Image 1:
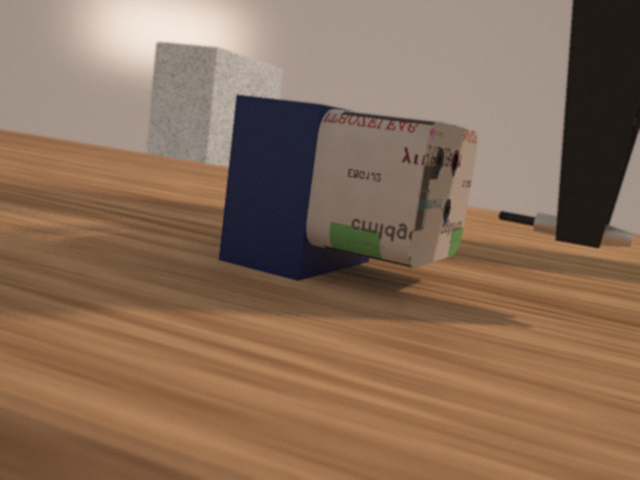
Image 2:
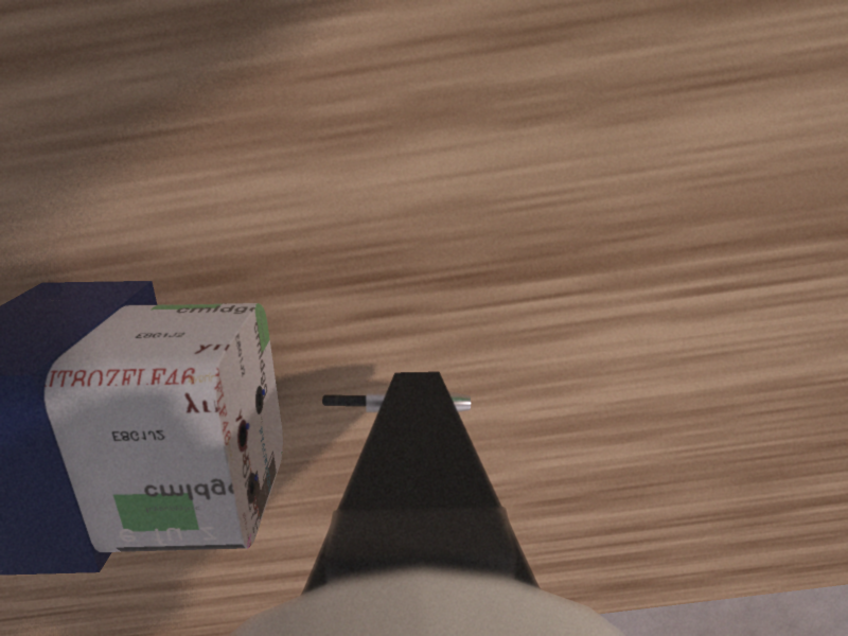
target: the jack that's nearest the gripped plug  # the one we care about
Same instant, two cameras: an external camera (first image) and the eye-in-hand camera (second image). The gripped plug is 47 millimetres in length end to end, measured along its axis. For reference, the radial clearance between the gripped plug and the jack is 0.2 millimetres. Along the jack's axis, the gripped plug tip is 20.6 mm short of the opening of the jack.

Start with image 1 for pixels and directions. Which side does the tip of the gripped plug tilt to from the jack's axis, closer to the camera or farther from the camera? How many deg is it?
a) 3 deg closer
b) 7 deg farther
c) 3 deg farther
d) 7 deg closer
c
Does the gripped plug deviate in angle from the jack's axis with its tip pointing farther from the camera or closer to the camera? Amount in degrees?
Farther, 3 deg
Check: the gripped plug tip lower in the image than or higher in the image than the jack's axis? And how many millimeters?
Higher, 2 mm
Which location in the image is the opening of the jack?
[447, 210]
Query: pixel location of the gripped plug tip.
[499, 215]
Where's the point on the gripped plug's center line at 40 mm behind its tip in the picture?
[610, 236]
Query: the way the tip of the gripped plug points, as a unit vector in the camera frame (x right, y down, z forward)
[-0.84, -0.21, 0.49]
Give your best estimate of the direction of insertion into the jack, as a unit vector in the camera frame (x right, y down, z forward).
[-0.87, -0.20, 0.45]
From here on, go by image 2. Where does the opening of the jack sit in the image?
[259, 399]
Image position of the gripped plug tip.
[322, 400]
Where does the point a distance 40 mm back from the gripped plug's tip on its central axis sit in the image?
[447, 402]
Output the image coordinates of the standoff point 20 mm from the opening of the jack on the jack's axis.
[321, 398]
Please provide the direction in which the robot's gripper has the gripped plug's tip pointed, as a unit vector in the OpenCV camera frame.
[-1.00, -0.02, -0.04]
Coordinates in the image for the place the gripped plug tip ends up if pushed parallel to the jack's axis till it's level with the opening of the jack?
[257, 401]
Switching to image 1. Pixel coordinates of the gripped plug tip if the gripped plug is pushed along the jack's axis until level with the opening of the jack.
[448, 205]
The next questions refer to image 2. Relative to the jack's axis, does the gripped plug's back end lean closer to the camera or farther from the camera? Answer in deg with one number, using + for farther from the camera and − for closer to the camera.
2
